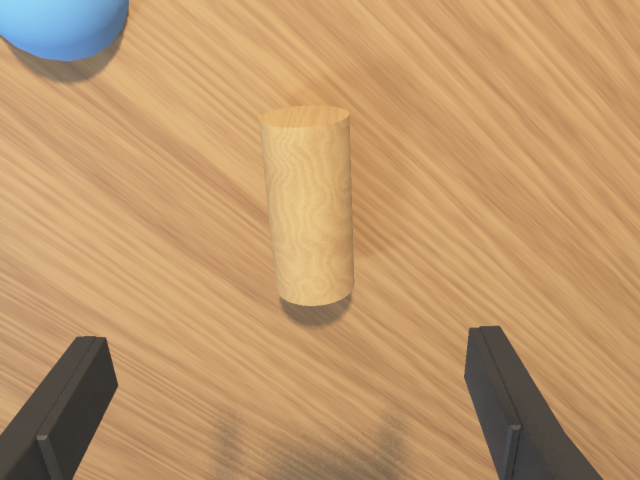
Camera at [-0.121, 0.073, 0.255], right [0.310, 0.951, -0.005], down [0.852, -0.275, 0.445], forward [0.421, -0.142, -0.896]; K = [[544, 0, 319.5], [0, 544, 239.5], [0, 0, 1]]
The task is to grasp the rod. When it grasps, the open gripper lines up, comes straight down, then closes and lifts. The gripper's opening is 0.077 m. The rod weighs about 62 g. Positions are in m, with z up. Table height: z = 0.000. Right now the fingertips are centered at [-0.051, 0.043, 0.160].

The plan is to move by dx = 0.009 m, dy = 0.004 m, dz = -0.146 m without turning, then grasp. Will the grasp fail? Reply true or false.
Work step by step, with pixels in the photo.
Open fingertips: [238, 170] and [404, 165]
Their height above the table: 0.013 m
Way in: clear.
The fingers overlap it by 0.026 m from their tips.
Width at the pads: 0.039 m
Once gripped, the pads press on it head-on.
Weight: about 62 g
Center of mass: [310, 206], 0.016 m horizontally from the middle of where it's gripped
The pads can hold that.
Answer: false

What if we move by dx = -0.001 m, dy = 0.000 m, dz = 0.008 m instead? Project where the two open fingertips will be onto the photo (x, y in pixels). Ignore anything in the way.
[96, 383] and [474, 374]

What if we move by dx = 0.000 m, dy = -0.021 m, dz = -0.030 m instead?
[81, 308] and [361, 301]
